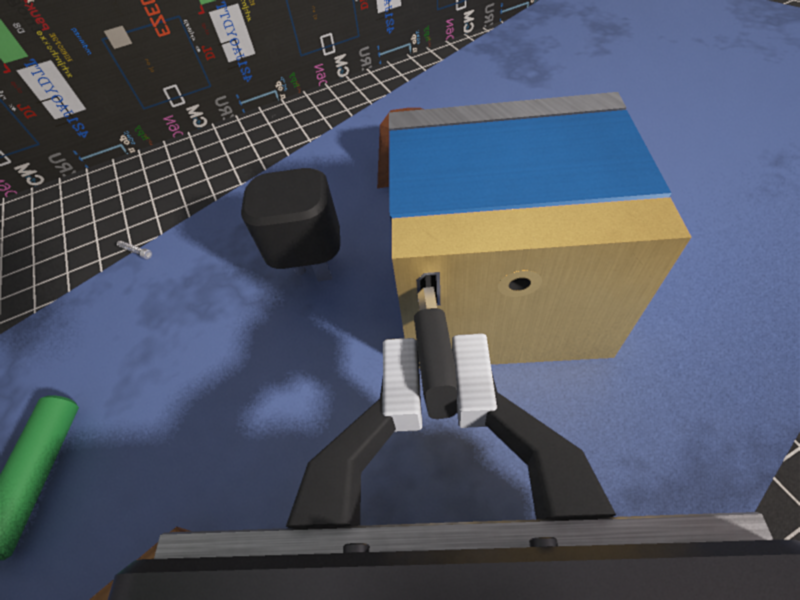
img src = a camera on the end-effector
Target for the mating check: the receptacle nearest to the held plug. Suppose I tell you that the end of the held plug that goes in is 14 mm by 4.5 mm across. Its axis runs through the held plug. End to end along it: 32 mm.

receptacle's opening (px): [428, 290]
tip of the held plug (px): [426, 304]
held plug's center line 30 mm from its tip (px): [440, 395]
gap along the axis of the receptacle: 3 mm
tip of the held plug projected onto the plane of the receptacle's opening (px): [426, 296]
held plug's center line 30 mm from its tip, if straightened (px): [432, 403]
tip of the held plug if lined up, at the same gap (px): [429, 297]
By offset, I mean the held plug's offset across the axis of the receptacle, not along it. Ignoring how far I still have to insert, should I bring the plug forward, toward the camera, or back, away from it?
I should bring it forward.
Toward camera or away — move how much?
3 mm toward the camera.
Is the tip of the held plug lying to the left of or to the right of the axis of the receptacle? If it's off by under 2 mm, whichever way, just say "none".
none
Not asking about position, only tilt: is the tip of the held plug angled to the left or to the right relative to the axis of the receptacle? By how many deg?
left, 4°
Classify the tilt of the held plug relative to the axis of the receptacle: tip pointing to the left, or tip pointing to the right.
left
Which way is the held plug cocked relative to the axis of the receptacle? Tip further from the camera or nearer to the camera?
further
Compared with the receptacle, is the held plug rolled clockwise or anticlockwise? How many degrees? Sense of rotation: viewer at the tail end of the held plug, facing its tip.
0°
